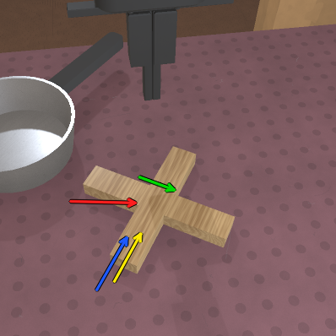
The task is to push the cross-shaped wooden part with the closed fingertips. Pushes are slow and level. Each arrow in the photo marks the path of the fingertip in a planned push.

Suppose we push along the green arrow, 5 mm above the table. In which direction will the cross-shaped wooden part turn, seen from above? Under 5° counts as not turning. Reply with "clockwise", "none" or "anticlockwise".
clockwise
